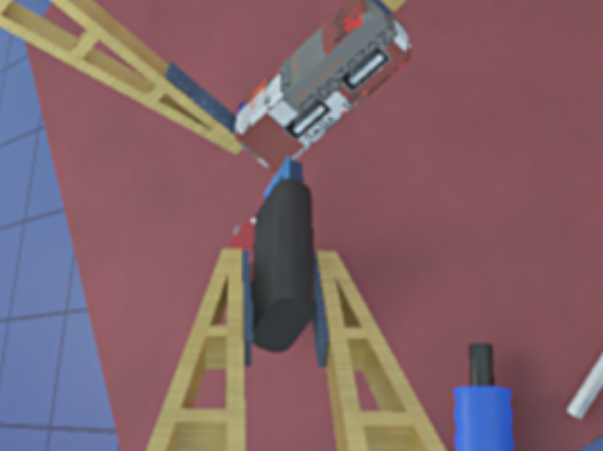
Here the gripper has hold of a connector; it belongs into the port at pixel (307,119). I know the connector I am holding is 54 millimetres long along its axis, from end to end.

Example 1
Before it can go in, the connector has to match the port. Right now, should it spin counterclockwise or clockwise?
clockwise

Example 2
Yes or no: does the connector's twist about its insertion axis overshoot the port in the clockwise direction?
No

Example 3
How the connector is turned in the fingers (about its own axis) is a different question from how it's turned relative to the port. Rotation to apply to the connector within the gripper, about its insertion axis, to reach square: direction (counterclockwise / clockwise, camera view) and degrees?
counterclockwise, 25°

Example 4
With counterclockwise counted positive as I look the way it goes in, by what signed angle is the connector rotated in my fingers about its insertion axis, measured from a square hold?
-25°

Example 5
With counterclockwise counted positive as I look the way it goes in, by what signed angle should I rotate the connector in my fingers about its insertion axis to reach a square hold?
25°

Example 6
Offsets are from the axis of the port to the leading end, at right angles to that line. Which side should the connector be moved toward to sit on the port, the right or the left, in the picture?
right

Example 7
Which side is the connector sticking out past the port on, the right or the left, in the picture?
left

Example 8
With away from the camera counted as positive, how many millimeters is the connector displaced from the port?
6.5 mm

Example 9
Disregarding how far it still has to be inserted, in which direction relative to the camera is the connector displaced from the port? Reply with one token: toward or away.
away

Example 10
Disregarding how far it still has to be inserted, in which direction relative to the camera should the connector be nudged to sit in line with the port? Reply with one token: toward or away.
toward
